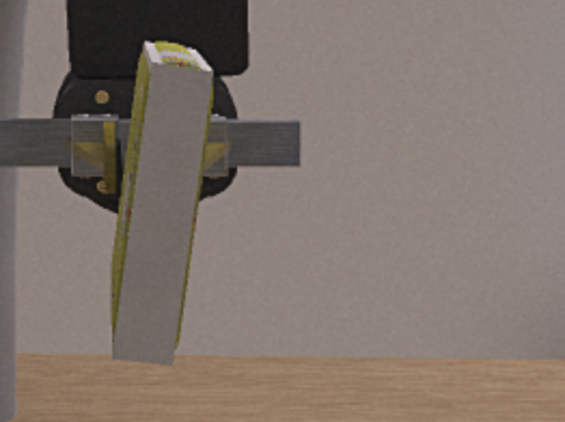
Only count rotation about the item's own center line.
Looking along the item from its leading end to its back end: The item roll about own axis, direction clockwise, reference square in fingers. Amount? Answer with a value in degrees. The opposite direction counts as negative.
8.2
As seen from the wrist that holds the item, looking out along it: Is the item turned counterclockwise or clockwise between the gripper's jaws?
Counterclockwise
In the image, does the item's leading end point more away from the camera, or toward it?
Toward
